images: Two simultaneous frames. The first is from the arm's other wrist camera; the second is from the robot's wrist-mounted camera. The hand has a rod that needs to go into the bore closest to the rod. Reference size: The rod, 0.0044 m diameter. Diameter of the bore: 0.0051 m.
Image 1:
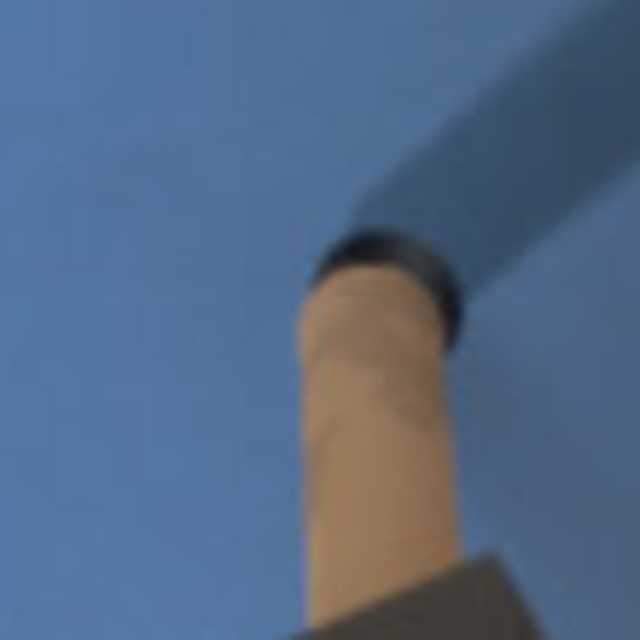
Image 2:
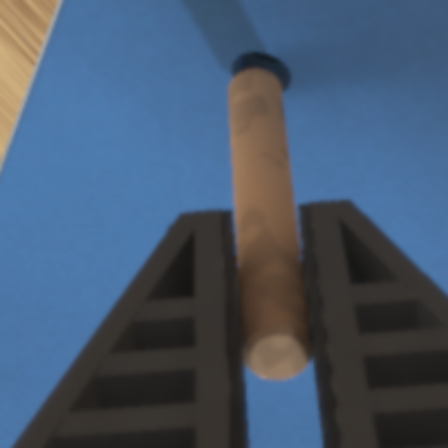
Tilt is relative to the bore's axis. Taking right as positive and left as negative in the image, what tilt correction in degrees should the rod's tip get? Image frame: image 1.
19°
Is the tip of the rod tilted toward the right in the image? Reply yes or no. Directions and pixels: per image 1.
no
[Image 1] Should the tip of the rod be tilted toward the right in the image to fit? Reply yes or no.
yes
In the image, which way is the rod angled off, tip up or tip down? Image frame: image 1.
Tip up
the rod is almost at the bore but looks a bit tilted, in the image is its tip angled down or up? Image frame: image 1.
its tip is angled up.
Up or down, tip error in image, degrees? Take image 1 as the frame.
Up 8°
